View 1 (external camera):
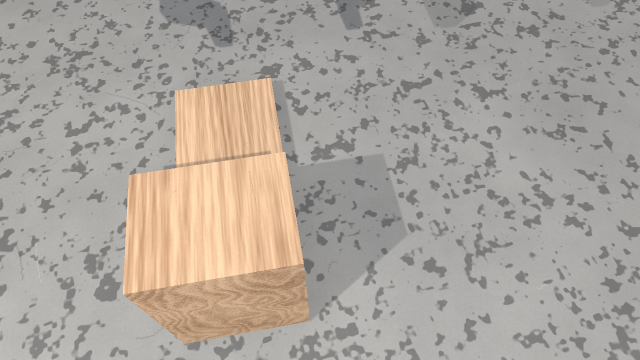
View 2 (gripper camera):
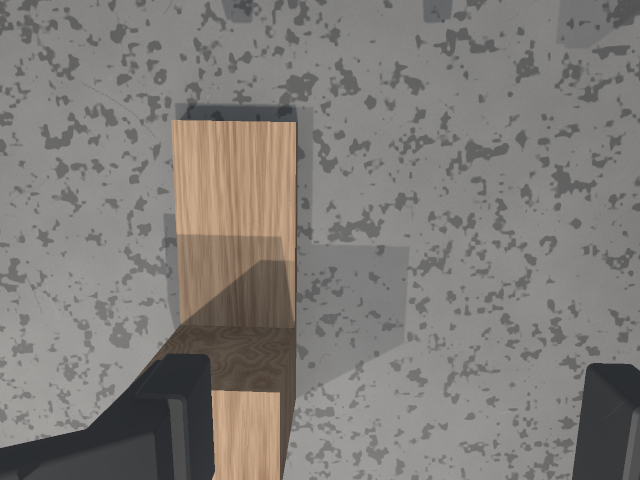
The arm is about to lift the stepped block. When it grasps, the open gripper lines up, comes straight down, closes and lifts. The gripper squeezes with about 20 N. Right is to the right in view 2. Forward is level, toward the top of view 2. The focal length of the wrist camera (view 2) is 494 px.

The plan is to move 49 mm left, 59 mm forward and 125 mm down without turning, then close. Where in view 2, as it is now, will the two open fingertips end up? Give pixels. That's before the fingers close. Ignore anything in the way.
[162, 107] and [319, 108]

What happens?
It's held firmly, and lifts cleanly.

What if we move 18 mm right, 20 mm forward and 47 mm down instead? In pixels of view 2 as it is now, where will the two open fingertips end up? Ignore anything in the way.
[325, 247] and [571, 250]
